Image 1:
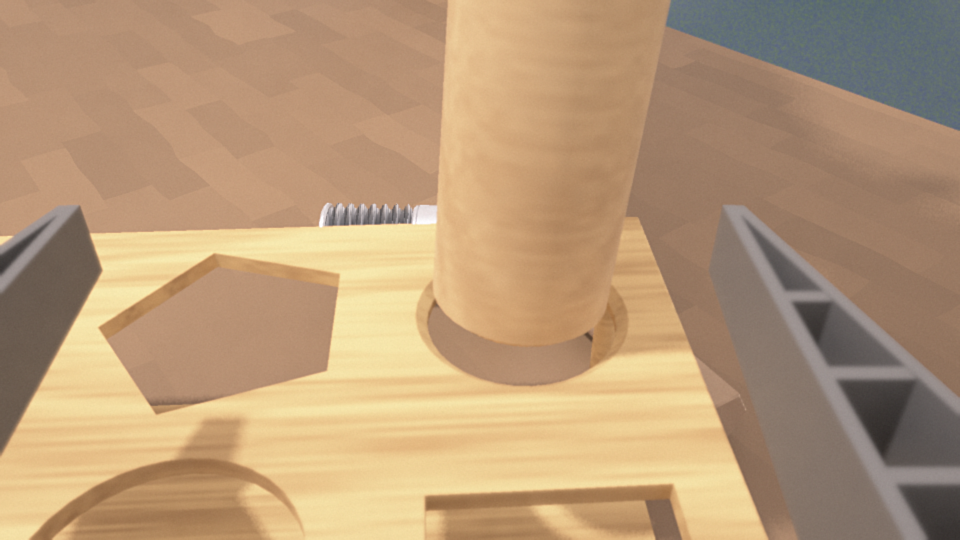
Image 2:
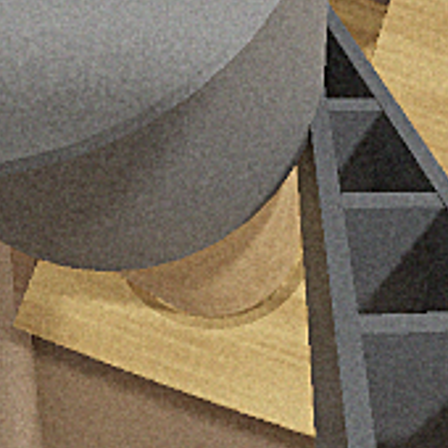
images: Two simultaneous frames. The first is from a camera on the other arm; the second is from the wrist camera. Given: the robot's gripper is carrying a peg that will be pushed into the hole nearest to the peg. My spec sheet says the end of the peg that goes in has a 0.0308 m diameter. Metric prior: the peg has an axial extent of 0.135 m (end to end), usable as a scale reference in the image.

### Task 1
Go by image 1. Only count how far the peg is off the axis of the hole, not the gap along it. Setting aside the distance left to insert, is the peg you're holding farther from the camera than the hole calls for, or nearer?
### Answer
Farther

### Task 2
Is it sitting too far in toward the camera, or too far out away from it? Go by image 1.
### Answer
Too far out away from it

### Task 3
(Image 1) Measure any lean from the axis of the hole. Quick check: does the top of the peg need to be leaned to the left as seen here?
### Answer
Yes.

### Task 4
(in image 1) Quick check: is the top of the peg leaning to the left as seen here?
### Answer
No.

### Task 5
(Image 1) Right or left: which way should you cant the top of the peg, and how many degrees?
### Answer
Left, 4.1 degrees

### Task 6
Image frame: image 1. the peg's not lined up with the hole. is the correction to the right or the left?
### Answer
to the right

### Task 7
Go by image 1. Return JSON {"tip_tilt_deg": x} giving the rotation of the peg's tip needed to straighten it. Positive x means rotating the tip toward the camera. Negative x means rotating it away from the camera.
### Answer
{"tip_tilt_deg": -2.4}

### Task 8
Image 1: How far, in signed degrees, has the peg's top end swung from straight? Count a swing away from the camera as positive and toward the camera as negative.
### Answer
+2.4°

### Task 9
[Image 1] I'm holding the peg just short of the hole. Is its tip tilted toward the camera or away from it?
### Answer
Toward the camera.
